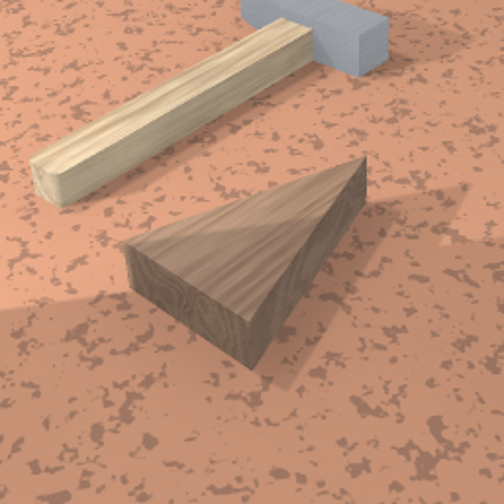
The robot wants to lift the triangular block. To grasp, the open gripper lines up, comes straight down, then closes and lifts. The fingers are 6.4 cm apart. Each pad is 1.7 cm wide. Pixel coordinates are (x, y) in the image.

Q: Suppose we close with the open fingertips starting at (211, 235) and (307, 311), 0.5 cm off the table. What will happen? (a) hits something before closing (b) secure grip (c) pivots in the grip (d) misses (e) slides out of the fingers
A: b
